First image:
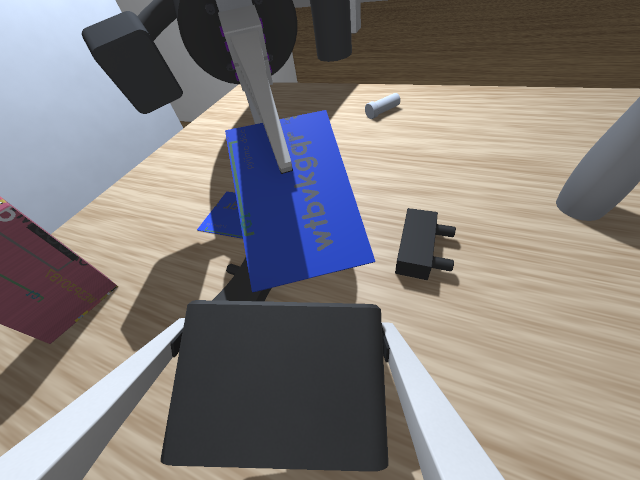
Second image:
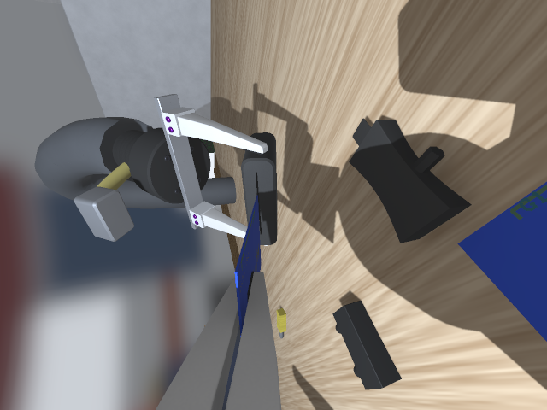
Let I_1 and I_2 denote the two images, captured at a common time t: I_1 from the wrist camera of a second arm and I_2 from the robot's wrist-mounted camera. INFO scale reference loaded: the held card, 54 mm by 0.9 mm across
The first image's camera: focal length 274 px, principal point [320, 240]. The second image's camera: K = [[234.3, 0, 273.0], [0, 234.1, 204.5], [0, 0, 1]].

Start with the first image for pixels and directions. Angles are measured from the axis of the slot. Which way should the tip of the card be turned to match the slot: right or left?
Left
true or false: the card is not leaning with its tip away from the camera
true
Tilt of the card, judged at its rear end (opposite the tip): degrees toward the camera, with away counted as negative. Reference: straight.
-2°
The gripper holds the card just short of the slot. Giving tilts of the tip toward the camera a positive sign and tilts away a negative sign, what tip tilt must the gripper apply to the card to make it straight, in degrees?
-2°
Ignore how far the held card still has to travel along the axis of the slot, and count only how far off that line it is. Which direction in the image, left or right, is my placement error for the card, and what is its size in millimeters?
Right, 14 mm
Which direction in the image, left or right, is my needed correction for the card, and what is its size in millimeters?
Left, 14 mm
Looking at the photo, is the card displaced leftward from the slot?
No
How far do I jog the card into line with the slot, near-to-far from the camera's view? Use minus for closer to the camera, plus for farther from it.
+1 mm
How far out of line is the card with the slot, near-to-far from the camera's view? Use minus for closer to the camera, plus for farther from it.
-1 mm
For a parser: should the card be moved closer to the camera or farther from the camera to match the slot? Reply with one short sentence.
It should be moved farther from the camera.
